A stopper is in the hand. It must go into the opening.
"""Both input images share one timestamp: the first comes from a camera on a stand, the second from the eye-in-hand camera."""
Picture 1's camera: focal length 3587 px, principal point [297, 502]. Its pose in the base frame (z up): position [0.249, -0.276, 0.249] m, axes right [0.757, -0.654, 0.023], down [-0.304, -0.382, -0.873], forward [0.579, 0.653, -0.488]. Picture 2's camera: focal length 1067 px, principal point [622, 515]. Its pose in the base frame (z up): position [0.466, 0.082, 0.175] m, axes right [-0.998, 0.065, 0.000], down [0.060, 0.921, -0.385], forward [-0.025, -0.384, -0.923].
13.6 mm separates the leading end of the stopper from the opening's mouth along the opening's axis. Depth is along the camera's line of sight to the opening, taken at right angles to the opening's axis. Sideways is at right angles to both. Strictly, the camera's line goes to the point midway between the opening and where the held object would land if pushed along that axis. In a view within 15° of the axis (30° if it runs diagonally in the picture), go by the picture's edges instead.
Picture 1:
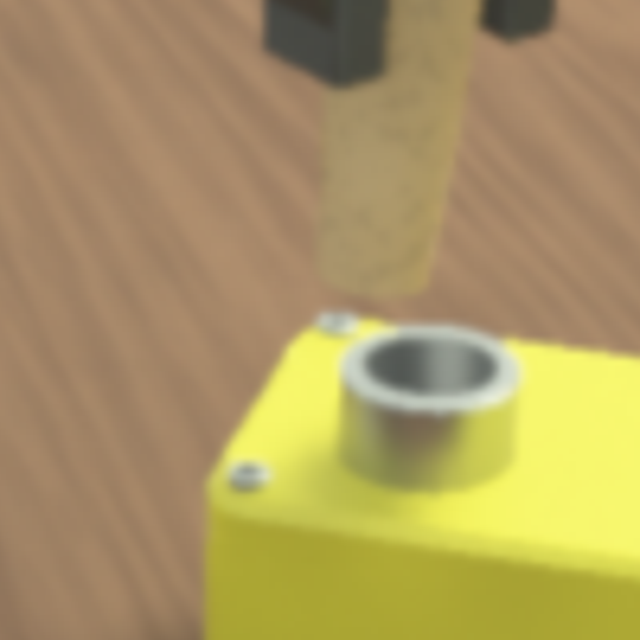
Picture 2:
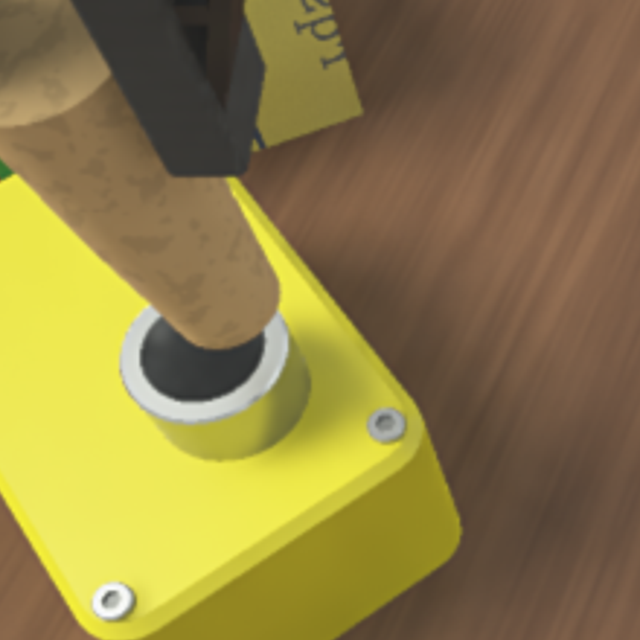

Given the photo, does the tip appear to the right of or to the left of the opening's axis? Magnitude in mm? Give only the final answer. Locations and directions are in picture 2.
Right, 5.8 mm
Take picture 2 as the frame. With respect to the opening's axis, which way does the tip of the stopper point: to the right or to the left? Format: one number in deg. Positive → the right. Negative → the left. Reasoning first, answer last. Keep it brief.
Tip at [227, 301]
30 mm back along its center line: [89, 121]
If it were straight, that would be at [119, 121]
The difference has a component of 26.2 px to the left
At about 10.83 px/mm, that's 26.2 / 10.83 = 2.4 mm
Its rear end leans asin(2.4 / 30) = 5° that way, so its tip points to the right
Answer: 5
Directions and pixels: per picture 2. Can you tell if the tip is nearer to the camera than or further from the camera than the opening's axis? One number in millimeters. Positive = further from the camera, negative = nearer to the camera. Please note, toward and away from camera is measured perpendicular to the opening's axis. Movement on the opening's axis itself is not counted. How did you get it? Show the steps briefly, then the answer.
Picture 2: tip at [227, 301], opening at [202, 348]
Picture 1: tip at [371, 275], opening at [430, 365]
Let g be the gap along the axis, d the offset away from picture 2's camera, and s the offset to the right in picture 2
s ≈ 5.8 mm
In picture 2 it looks 3.2 mm out along the axis: 0.61 g + 0.79 d - 0.02 s = 3.2
In picture 1 it looks 10.3 mm out along the axis: 0.89 g - 0.12 d - 0.44 s = 10.3
Solving: g = 13.6 mm, d = -6.3 mm
Answer: -6.3
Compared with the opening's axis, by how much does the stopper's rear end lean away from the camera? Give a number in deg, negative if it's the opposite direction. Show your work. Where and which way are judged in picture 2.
Tip at [227, 301]
30 mm back along its center line: [89, 121]
If it were straight, that would be at [119, 121]
The difference has a component of 14.4 px further from the camera
At about 8.05 px/mm, that's 14.4 / 8.05 = 1.8 mm
Its rear end leans asin(1.8 / 30) = 3° that way, so its tip points nearer to the camera
Answer: 3
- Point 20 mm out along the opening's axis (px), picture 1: [437, 214]
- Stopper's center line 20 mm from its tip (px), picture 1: [391, 115]
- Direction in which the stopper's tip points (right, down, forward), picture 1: [-0.10, 0.90, 0.43]
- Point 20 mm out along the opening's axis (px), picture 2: [140, 257]
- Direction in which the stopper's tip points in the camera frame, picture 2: [0.10, 0.39, 0.92]
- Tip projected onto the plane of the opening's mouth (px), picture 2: [262, 359]
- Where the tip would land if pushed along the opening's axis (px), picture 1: [368, 377]
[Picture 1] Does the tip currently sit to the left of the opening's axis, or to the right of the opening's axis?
Left
